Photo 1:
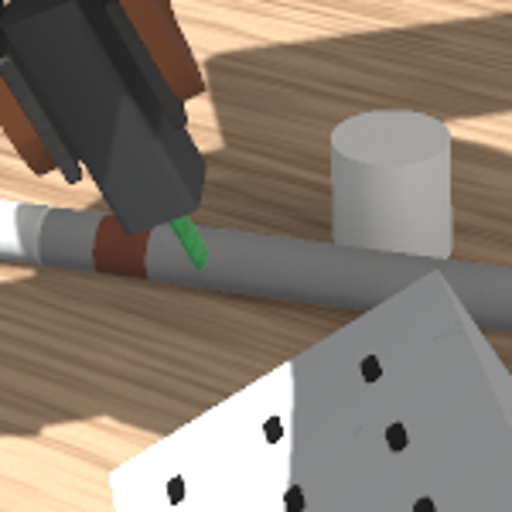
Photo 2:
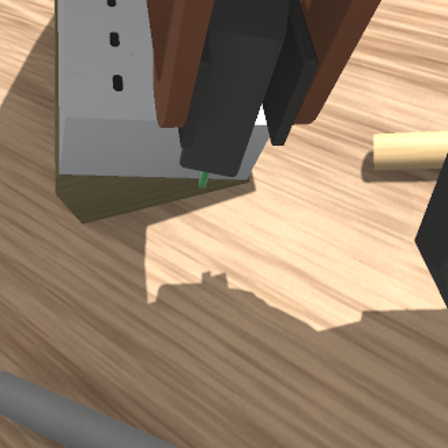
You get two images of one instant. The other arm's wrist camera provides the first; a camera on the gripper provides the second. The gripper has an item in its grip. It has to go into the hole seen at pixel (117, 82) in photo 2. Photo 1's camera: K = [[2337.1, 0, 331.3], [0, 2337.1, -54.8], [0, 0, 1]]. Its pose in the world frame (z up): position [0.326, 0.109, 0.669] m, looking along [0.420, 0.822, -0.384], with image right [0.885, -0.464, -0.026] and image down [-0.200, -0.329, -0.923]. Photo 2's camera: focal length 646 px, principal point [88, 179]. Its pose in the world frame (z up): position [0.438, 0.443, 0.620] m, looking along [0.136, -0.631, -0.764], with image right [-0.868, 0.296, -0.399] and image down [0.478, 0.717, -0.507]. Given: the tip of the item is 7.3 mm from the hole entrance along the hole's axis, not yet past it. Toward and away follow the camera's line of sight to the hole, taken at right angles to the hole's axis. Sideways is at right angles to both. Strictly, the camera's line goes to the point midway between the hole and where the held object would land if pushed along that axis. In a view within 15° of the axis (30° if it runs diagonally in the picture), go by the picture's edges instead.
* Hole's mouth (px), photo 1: [370, 369]
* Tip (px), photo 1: [202, 260]
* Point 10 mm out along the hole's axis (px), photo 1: [330, 313]
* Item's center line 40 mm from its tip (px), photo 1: [65, 27]
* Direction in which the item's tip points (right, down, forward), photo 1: [0.42, 0.81, 0.41]
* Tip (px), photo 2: [203, 179]
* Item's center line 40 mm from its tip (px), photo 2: [242, 36]
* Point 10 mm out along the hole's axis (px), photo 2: [123, 53]
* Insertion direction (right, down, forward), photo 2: [-0.10, 0.56, 0.82]
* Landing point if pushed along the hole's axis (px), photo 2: [195, 198]
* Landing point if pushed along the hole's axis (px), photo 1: [230, 297]
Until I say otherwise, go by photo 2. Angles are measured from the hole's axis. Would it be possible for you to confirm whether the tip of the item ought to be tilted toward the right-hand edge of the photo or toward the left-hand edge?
It ought to be tilted toward the left-hand edge.
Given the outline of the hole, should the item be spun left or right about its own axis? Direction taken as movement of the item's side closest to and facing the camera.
Right
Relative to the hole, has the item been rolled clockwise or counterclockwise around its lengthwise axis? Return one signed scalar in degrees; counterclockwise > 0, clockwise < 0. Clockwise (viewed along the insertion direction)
-16
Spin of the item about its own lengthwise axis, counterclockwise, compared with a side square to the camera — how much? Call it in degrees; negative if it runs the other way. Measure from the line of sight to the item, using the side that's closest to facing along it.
4
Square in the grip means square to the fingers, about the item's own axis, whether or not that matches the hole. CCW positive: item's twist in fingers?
-16°
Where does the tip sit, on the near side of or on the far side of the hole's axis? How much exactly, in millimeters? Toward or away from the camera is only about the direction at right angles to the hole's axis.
Near side, 27 mm
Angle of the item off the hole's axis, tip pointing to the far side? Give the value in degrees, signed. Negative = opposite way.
2
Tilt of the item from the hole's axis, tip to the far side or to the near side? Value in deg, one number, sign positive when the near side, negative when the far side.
-2
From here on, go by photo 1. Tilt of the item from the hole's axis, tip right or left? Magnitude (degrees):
Left, 5°
